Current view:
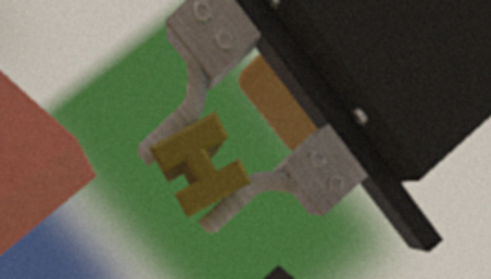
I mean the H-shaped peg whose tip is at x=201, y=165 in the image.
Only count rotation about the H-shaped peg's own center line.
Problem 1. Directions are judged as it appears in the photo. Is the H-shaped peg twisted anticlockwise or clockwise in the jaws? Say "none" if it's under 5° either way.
Clockwise
